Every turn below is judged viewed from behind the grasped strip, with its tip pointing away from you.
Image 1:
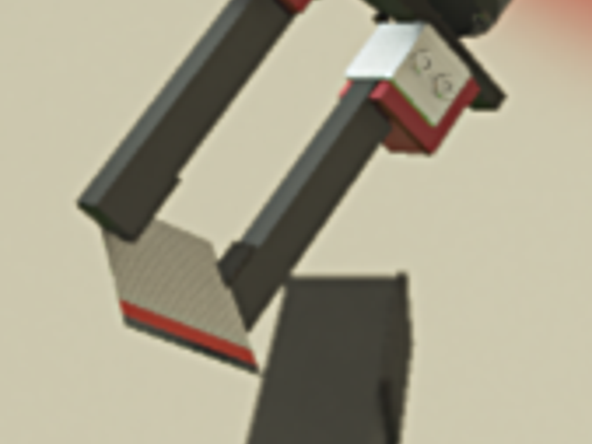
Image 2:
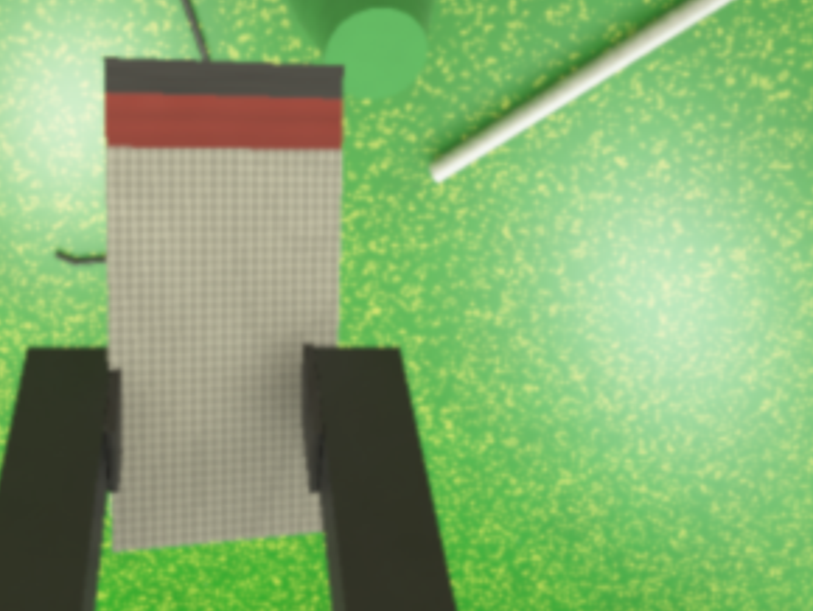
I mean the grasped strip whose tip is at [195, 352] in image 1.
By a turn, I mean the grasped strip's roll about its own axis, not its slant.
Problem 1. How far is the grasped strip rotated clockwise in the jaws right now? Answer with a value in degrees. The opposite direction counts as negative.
18

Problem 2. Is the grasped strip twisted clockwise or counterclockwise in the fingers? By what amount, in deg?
clockwise, 18°
